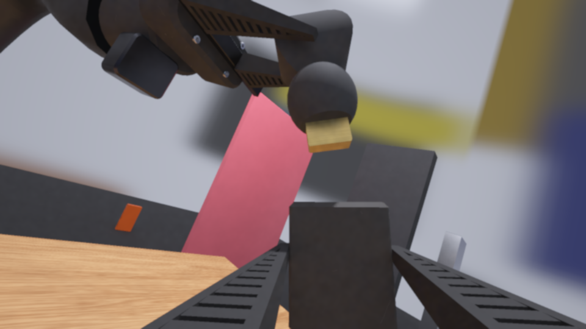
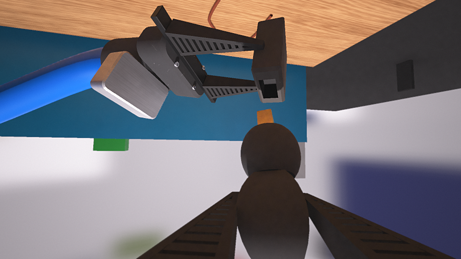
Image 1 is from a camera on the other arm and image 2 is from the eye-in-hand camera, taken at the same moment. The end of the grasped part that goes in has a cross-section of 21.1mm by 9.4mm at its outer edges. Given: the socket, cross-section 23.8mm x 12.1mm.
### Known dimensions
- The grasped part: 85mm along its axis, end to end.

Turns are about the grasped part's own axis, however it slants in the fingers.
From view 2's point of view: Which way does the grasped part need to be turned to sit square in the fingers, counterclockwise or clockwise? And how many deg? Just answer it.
13 degrees clockwise

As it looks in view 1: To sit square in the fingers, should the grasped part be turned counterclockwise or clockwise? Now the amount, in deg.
13 degrees counterclockwise
